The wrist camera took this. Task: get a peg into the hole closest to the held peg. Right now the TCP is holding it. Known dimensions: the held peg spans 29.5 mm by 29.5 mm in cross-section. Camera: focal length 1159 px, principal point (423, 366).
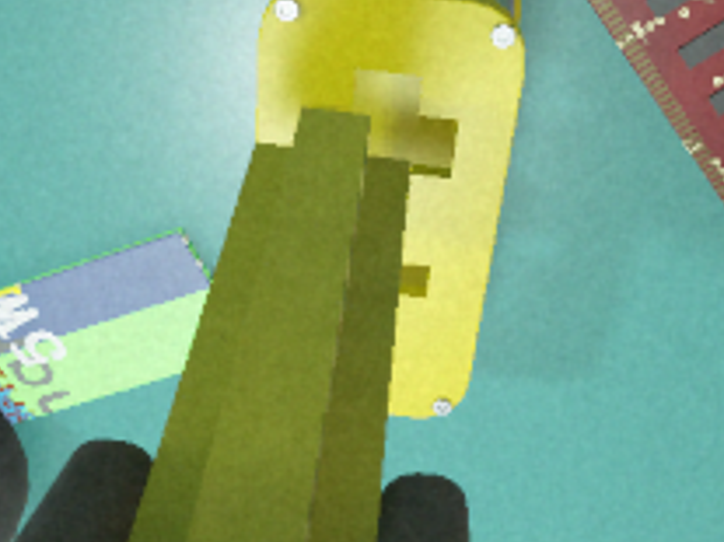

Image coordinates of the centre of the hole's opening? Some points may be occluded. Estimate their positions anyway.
(382, 141)

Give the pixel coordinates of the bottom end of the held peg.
(332, 178)

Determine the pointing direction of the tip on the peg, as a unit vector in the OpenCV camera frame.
[0.04, -0.62, 0.78]

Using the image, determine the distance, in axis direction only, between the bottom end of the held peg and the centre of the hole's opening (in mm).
17.2

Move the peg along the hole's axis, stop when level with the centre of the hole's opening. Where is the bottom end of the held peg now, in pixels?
(340, 136)

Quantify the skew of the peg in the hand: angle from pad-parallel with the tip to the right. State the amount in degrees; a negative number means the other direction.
0.0

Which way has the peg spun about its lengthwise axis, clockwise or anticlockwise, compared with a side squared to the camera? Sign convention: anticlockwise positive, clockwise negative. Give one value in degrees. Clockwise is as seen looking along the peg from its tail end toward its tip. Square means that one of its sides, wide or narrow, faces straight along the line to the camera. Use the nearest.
6.1

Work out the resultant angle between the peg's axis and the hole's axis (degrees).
0.0
